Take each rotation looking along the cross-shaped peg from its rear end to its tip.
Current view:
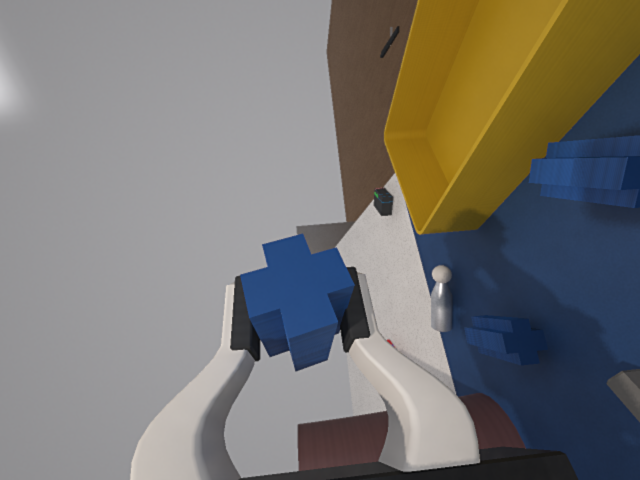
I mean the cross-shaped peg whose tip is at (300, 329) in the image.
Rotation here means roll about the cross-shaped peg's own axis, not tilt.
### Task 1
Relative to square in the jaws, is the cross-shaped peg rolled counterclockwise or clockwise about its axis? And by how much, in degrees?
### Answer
13.2° counterclockwise

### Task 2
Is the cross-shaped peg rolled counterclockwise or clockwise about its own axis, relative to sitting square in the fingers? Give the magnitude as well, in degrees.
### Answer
13.2° counterclockwise

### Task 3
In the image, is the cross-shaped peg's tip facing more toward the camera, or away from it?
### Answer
Away
